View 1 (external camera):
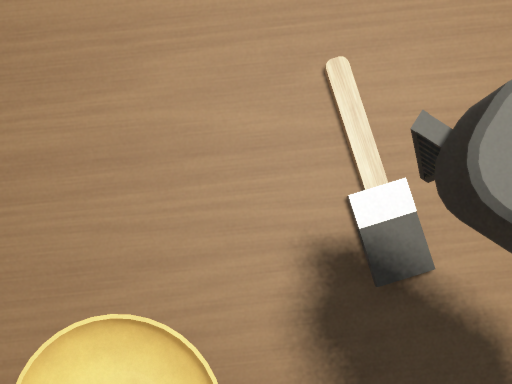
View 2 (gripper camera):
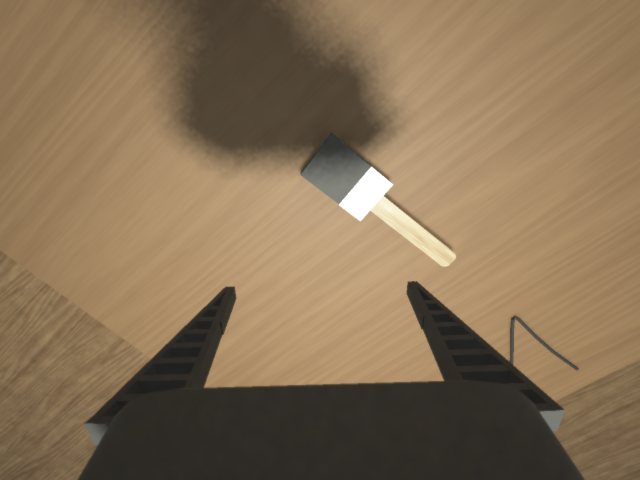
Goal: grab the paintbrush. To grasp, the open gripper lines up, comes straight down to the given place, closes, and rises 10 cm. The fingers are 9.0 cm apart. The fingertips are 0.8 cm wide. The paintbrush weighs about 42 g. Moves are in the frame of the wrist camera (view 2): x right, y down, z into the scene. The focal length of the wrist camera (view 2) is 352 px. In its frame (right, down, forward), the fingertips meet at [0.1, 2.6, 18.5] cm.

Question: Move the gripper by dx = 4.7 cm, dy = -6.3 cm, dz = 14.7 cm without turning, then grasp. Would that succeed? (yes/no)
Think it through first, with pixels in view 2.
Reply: Open fingertips: [322, 201] and [417, 199]
Their height above the table: 0.5 cm
Way in: clear.
The fingers overlap it by 0.8 cm from their tips.
Width at the pads: 5.4 cm
Once gripped, the pads press on it about 25° from head-on.
Weight: about 42 g
Center of mass: [374, 200], 1.0 cm horizontally from the middle of where it's gripped
The pads can hold that.
Answer: yes
